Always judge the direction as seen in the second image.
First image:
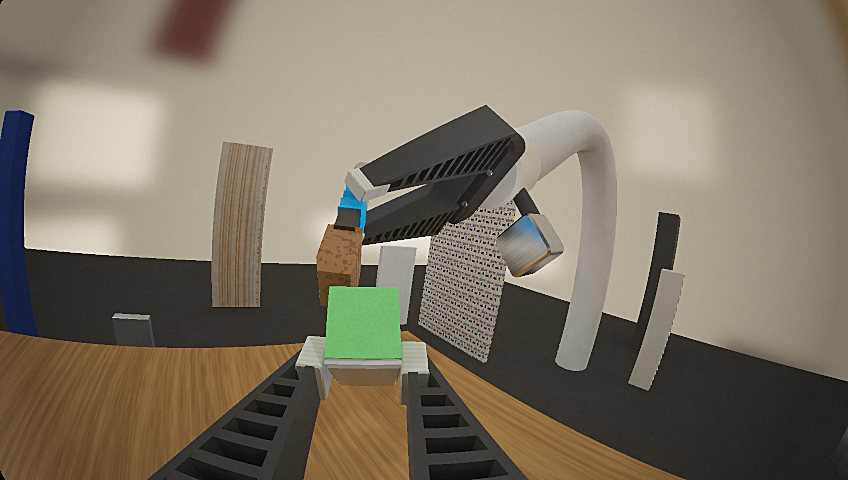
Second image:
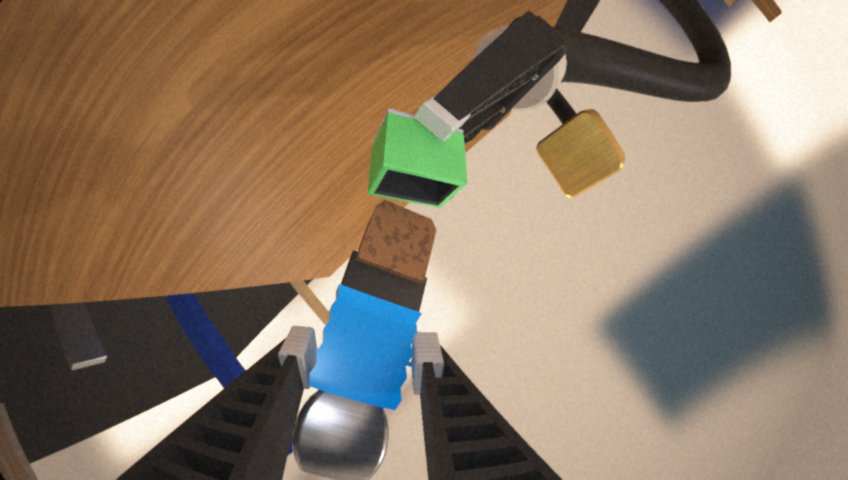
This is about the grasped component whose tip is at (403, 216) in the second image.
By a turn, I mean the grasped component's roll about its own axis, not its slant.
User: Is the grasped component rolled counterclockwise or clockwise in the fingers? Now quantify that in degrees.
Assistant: Clockwise, 15.7°
